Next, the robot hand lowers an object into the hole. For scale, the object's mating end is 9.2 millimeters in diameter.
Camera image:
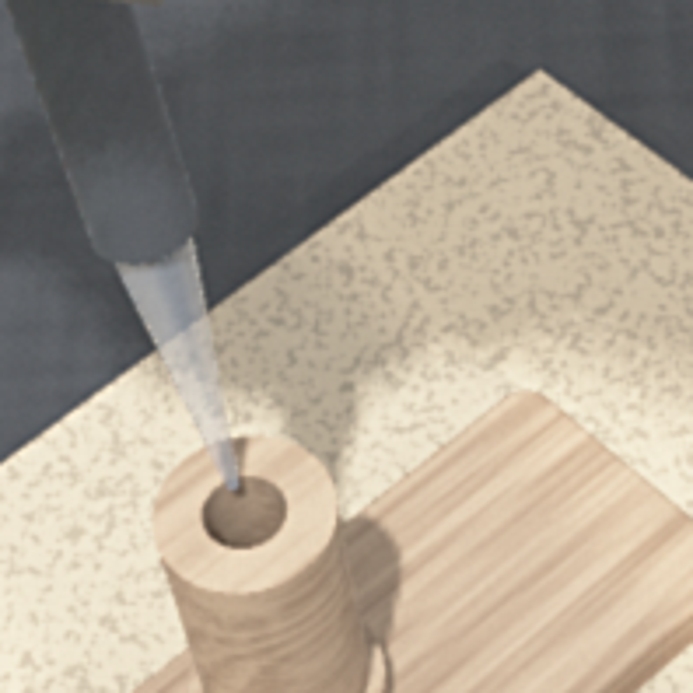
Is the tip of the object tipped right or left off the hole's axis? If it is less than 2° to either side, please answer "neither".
right
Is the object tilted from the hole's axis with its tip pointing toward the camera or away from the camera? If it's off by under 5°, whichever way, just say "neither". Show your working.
If it were straight, the object would be seen about 35° from end-on
It's seen about 46° from end-on
Its rear end leans 46 - 35 = 11° away from the camera, so its tip points toward the camera
So: toward
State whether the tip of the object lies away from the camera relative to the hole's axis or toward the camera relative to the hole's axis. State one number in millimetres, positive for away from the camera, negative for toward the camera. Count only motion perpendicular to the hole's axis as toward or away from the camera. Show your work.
Tip at (232, 483), hole at (244, 512)
Gap along the axis ≈ 0.3 mm
Pushed straight in, it lands at (233, 485)
Its miss has a component of 29.0 px away from the camera
Scale that way ≈ 6.9 px/mm
Offset = 29.0 / 6.9 = 4.2 mm
So: +4.2
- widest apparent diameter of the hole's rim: 87 px
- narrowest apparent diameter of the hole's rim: 72 px
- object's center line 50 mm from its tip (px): (122, 160)
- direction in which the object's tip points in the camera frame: [0.19, 0.68, 0.70]
